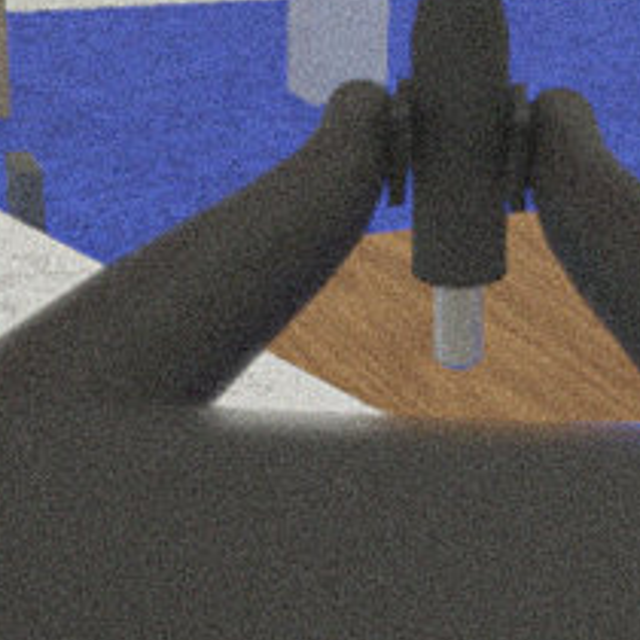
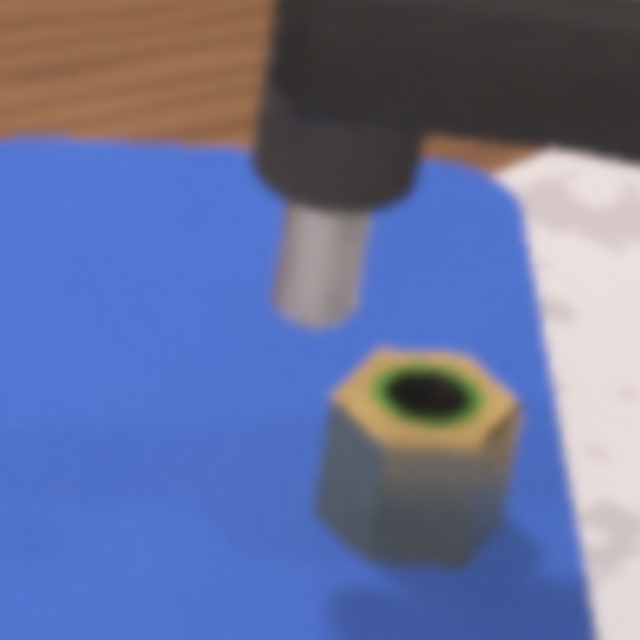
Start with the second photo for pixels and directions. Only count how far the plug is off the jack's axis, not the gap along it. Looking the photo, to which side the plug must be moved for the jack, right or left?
Right
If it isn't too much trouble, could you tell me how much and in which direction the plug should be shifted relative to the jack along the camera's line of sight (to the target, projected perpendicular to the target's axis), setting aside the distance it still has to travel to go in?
6 mm away from the camera
